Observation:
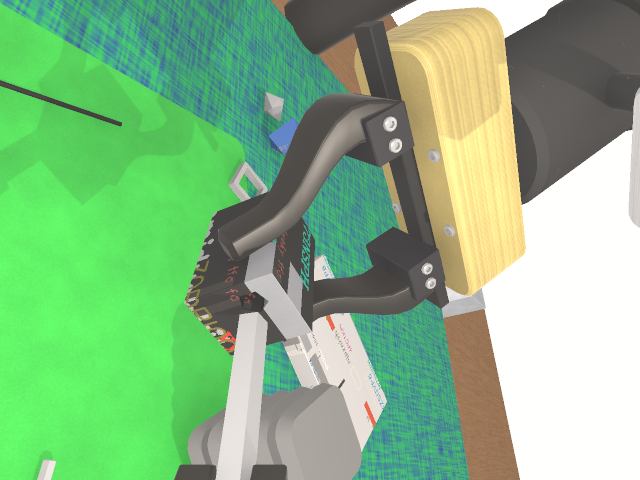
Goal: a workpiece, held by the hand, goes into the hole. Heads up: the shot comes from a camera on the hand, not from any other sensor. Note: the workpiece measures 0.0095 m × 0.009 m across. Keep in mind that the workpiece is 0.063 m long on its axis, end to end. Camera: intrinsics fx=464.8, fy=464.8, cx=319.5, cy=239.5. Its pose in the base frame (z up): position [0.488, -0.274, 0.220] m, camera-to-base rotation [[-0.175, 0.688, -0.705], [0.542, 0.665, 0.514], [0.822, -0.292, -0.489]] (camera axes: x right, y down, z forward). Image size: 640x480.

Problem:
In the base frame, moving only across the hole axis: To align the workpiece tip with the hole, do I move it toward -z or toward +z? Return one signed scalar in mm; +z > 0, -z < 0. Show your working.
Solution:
Move to the right ≈ -0.6 mm, along [-0.14, 0.70, 0.70]
Move away from the viewer ≈ -1.3 mm, along [0.14, 0.72, -0.69]
z: -0.6 × 0.7 + -1.3 × -0.69 = 0.5 mm
So: 0.5

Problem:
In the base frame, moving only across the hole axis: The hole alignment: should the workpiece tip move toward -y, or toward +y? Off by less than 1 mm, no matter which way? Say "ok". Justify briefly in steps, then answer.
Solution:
Move to the right ≈ -0.6 mm, along [-0.14, 0.70, 0.70]
Move away from the viewer ≈ -1.3 mm, along [0.14, 0.72, -0.69]
y: -0.6 × 0.7 + -1.3 × 0.72 = -1.4 mm
So: -y

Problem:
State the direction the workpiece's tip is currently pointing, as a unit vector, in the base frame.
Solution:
[-0.97, -0.02, -0.23]

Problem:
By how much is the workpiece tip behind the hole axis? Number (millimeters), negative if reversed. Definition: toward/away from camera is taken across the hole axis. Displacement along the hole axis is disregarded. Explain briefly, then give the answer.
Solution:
Tip at [252, 321], hole at [253, 302]
Gap along the axis ≈ 7.2 mm
Pushed straight in, it lands at [254, 305]
Its miss has a component of 2.8 px away from the viewer
Scale that way ≈ 2.11 px/mm
Offset = 2.8 / 2.11 = 1.3 mm
So: 1.3

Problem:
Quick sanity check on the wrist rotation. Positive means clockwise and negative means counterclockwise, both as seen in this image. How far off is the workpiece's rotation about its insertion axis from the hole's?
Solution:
14°

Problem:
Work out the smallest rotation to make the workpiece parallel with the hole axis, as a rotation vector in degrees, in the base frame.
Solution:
[0, 2, -1]

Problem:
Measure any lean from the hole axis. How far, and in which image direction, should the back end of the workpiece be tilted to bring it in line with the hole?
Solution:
2° to the left

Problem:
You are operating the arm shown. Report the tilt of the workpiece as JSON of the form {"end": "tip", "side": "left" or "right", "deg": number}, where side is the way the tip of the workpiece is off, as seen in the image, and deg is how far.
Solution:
{"end": "tip", "side": "left", "deg": 2}

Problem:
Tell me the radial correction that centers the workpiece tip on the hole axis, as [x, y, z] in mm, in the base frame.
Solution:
[-0.1, -1.4, 0.5]
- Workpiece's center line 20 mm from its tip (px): [246, 374]
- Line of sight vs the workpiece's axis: 48°
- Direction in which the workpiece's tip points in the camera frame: [-0.03, -0.62, 0.79]
